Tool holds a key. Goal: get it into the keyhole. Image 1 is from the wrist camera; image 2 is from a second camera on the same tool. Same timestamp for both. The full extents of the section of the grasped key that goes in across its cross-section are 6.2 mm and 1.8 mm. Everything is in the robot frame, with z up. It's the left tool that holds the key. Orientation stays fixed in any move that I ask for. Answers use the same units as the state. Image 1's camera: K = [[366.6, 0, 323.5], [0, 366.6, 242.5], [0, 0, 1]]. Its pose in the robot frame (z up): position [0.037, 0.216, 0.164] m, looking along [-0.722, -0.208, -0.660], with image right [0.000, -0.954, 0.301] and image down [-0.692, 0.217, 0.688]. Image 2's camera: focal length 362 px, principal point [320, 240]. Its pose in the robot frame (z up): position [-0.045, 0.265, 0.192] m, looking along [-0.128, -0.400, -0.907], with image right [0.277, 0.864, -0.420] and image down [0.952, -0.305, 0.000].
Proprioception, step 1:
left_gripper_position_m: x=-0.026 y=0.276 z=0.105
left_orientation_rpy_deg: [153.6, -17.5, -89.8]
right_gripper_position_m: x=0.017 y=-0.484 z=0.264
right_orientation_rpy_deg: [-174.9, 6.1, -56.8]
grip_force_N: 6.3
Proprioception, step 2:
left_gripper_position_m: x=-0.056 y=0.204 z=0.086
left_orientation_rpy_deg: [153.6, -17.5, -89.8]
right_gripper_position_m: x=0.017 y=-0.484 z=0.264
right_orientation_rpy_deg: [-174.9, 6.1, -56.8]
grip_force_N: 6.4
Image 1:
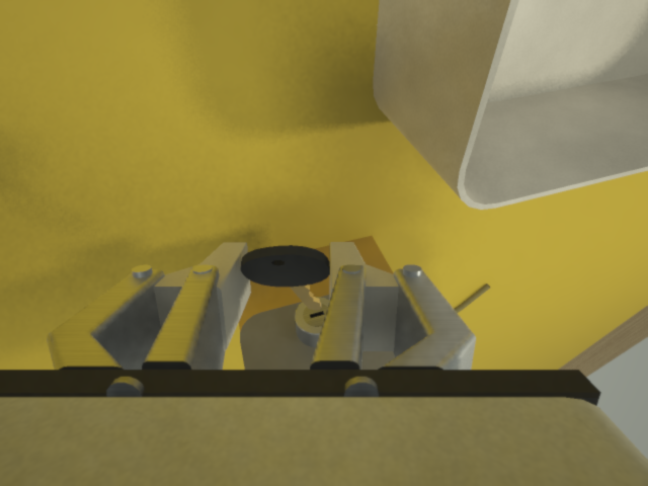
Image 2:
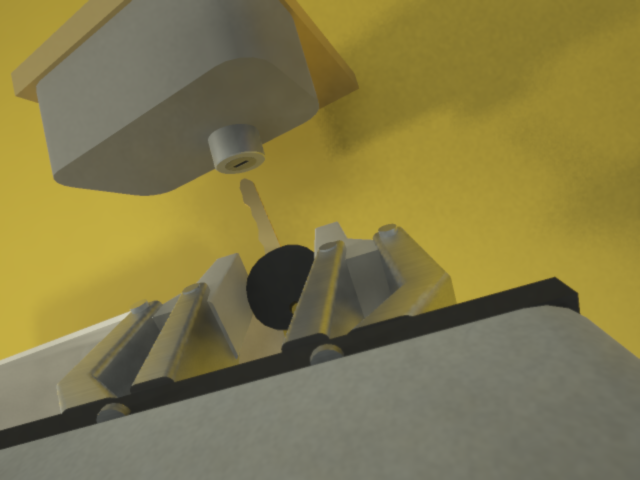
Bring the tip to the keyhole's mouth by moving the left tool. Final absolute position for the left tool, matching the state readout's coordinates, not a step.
x=-0.063 y=0.204 z=0.085
